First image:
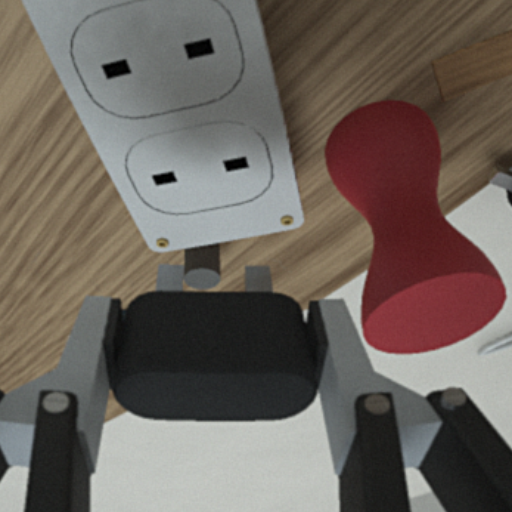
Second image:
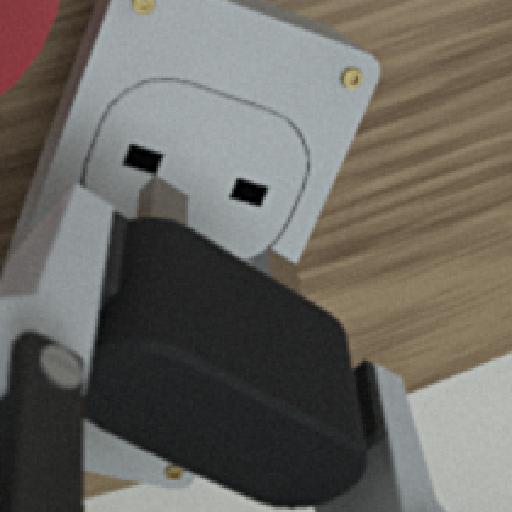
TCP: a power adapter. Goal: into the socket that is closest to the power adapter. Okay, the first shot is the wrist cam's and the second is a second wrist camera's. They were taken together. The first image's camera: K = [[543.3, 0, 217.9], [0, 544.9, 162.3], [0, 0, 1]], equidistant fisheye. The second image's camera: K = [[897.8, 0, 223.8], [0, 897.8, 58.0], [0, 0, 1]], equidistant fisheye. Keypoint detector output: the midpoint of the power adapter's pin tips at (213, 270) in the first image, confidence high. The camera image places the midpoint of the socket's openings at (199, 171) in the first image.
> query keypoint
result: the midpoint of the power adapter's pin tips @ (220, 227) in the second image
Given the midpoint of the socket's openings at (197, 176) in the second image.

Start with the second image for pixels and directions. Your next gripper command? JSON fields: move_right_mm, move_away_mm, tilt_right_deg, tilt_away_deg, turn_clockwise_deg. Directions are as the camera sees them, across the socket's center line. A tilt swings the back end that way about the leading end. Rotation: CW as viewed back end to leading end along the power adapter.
{"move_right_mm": -0.5, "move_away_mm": 4.8, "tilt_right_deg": 13, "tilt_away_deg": -9, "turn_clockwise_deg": -16}
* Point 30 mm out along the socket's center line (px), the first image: (199, 251)
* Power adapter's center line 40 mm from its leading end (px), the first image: (215, 391)
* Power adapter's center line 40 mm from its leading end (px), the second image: (224, 427)
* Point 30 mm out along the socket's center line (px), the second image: (224, 244)
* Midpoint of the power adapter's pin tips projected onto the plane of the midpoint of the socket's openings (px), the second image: (190, 153)
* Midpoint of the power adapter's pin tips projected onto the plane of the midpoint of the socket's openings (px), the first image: (212, 179)
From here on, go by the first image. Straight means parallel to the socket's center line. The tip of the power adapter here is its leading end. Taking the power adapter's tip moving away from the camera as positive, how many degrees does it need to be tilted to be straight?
-16°
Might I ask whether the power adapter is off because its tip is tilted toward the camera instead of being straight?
No
